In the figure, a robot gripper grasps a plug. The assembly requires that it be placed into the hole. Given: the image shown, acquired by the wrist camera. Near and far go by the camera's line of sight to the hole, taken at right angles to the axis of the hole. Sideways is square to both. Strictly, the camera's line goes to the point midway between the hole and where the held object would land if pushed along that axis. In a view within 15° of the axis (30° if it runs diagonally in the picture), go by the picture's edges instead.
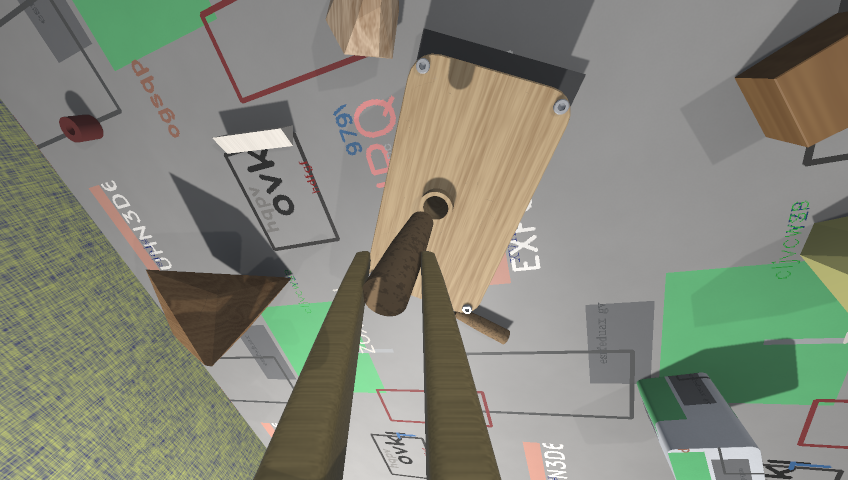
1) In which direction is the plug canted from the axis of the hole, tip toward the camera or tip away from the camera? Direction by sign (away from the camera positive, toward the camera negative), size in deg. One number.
0

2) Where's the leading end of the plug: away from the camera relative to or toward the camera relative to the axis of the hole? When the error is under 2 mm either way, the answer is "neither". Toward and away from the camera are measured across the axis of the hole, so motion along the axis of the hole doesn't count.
toward

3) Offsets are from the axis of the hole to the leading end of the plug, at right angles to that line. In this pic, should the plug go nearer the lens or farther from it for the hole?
Farther
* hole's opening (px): [435, 208]
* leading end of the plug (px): [421, 222]
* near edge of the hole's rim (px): [440, 197]
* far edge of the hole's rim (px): [430, 218]
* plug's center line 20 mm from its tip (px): [408, 249]
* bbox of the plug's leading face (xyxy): [409, 211, 433, 233]
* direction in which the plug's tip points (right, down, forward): [0.23, -0.46, 0.86]
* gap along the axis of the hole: 33.2 mm
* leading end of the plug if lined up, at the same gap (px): [420, 241]
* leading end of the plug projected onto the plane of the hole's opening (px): [436, 192]
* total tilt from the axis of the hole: 0 degrees
